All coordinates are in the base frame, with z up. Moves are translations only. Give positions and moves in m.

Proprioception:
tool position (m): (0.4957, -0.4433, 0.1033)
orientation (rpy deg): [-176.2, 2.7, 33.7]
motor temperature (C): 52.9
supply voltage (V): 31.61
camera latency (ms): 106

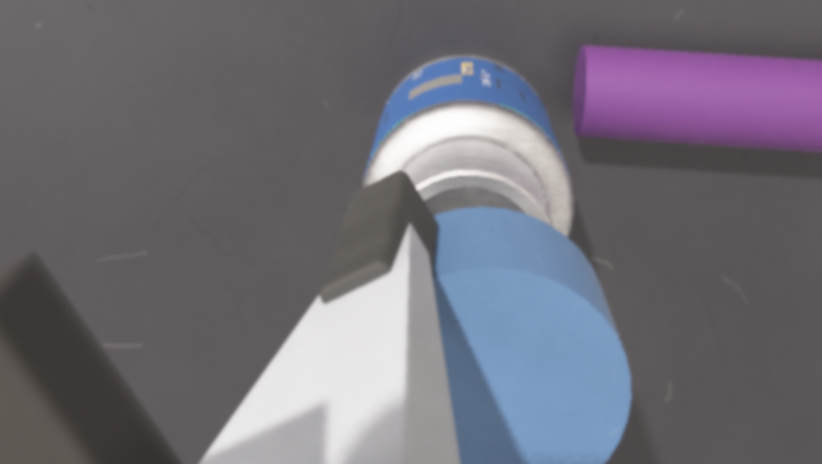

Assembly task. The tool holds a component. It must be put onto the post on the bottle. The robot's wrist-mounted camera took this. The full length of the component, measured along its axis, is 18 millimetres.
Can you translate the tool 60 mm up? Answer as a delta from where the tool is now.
(0.0000, 0.0000, 0.0600)
